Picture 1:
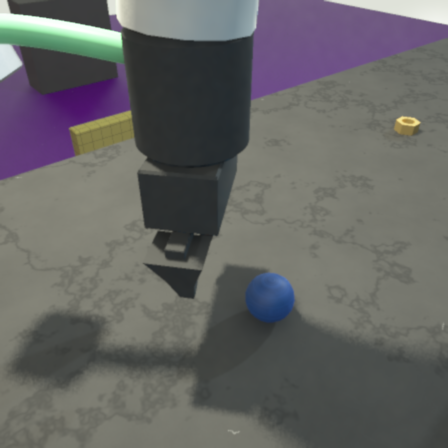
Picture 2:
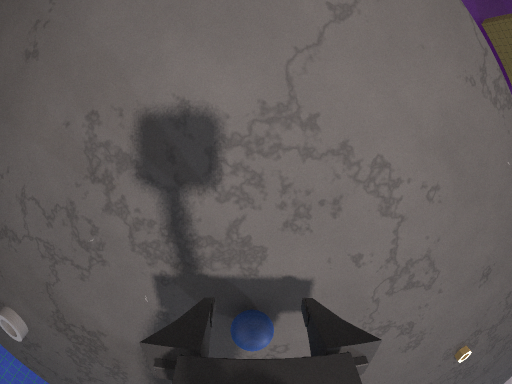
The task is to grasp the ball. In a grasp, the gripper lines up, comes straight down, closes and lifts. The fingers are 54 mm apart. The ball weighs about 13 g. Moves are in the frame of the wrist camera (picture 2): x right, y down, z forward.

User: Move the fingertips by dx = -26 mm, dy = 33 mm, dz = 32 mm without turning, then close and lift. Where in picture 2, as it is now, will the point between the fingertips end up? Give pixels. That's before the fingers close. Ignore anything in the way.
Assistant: (224, 323)

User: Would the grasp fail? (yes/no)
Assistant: yes

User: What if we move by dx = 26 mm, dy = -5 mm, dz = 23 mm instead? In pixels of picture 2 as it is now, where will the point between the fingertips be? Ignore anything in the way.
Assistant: (295, 282)

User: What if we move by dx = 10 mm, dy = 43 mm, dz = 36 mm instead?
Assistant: (270, 332)

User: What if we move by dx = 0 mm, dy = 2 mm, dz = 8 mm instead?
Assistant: (258, 301)

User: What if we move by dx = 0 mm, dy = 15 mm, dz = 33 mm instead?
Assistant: (258, 303)
